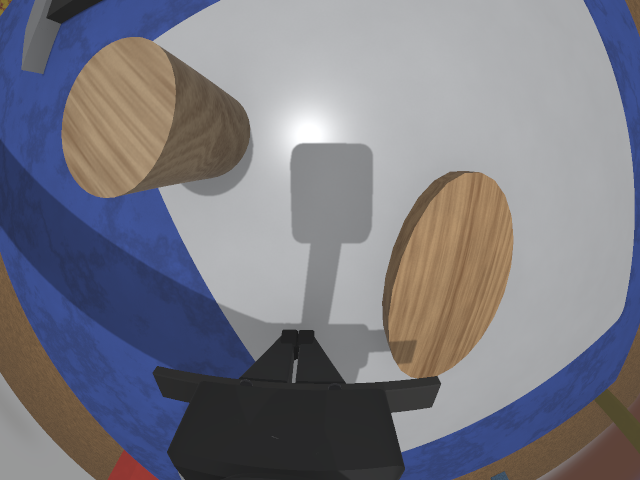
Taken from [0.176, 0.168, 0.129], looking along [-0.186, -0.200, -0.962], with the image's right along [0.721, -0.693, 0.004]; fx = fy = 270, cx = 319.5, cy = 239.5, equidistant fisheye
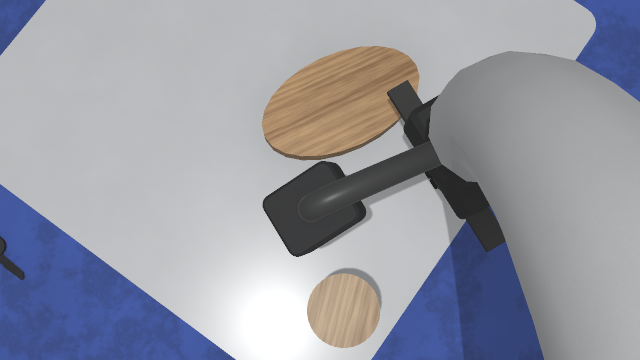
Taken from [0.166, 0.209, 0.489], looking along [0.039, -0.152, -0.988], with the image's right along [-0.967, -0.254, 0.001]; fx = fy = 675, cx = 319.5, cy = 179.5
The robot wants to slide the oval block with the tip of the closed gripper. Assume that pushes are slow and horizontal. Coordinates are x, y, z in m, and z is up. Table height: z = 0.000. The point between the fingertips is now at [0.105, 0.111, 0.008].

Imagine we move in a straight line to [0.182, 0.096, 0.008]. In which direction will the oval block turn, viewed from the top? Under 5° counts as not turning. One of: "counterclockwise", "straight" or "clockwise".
clockwise

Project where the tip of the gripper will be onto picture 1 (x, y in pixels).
[425, 264]

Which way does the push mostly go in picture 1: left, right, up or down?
right
